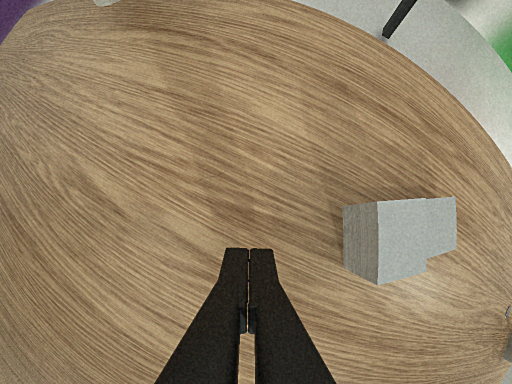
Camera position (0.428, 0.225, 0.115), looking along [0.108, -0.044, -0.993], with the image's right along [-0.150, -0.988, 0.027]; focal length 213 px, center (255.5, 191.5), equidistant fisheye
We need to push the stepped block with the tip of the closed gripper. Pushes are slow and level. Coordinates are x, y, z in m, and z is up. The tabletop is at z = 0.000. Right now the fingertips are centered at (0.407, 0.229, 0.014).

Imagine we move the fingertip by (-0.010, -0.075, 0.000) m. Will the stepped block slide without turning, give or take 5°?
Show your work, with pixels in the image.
The push goes from (248, 260) to (385, 248).
In the image, it goes mostly right.
The center of mass is at (405, 232).
The push's line passes below the center of mass.
Pushing right, below the center of mass, turns it counterclockwise.
Answer: No

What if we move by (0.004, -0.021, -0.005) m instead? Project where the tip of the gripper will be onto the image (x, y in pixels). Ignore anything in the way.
(288, 244)
